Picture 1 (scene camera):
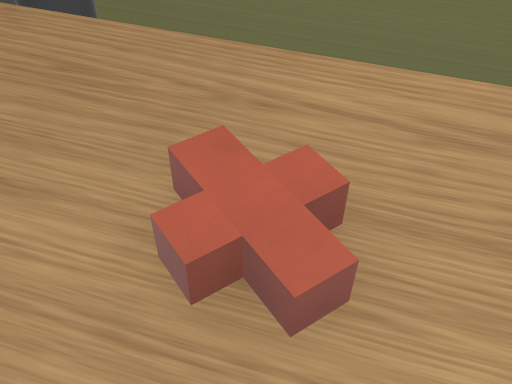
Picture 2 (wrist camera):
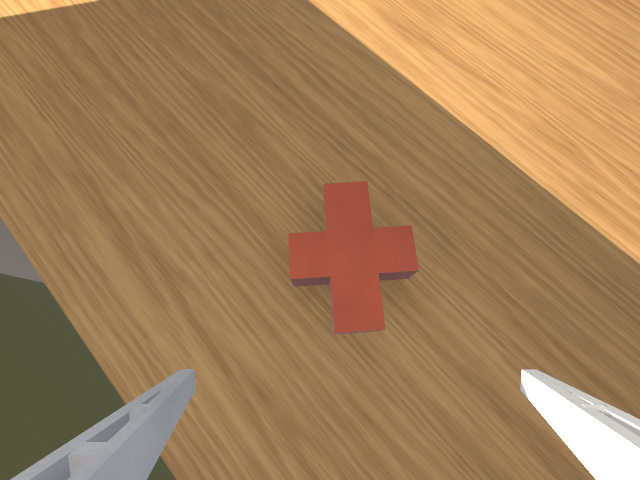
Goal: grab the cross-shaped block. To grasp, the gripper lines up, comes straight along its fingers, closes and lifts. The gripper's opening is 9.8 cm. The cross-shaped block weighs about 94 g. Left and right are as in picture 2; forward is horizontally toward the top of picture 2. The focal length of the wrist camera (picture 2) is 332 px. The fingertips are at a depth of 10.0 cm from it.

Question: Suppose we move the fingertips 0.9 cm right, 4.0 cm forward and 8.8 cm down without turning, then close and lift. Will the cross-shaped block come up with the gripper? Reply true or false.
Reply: true

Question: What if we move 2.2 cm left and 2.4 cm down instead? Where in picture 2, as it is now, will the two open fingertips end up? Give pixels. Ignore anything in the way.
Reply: [159, 372] and [423, 372]

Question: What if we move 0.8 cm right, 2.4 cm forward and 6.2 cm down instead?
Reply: [261, 315] and [457, 315]

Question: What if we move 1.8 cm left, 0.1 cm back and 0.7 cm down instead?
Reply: [146, 379] and [452, 380]

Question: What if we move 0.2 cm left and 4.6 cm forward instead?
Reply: [205, 235] and [491, 234]
